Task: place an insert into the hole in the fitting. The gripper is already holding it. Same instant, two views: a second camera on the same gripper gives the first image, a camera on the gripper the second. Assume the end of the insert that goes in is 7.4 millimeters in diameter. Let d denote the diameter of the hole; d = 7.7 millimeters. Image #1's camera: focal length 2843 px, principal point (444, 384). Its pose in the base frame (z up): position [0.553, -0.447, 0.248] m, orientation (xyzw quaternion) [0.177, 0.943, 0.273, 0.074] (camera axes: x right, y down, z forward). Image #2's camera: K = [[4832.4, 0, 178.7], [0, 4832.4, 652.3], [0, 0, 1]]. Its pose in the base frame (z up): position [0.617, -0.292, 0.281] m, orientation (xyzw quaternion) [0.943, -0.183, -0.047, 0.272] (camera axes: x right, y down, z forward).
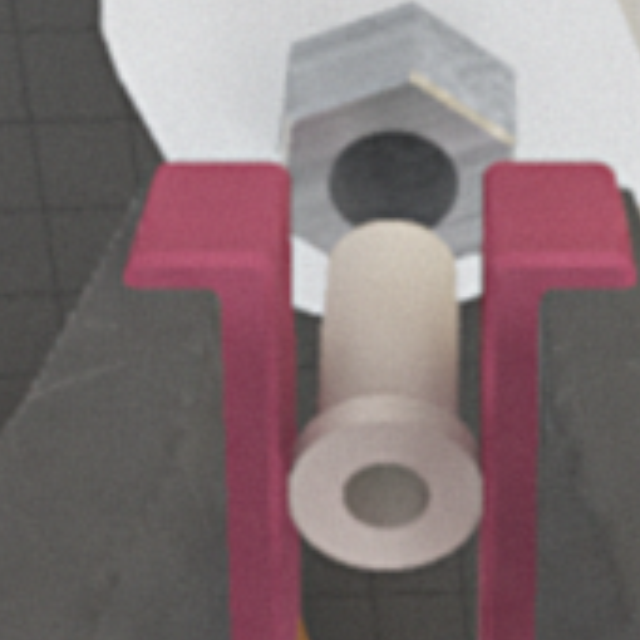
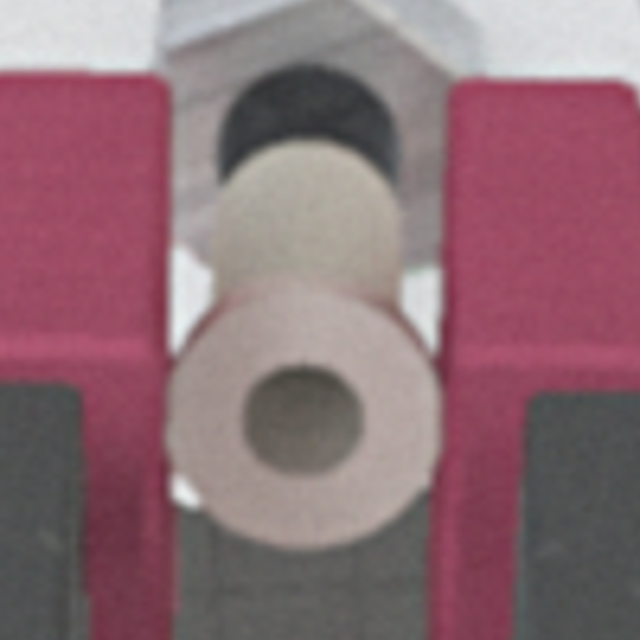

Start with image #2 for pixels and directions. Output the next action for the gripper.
It's lined up and straight, so slide it straight in.
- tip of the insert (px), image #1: (391, 275)
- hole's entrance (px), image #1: (393, 185)
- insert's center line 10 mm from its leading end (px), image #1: (388, 387)
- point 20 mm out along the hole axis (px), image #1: (388, 402)
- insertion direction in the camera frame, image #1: [0.00, -0.63, 0.78]
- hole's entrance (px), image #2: (308, 153)
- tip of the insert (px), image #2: (306, 231)
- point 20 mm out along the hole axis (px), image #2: (304, 340)
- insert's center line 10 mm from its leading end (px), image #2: (304, 328)
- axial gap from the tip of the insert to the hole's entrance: 8.8 mm
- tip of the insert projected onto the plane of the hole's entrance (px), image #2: (308, 153)
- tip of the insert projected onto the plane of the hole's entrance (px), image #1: (393, 185)
